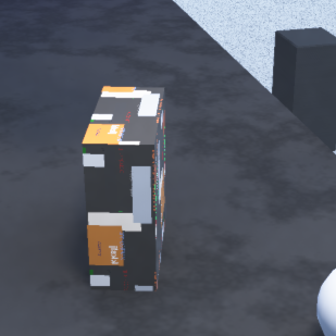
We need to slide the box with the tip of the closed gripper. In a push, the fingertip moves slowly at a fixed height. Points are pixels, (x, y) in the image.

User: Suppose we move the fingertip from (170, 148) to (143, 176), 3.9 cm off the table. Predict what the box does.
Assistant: It slides along with almost no turn.
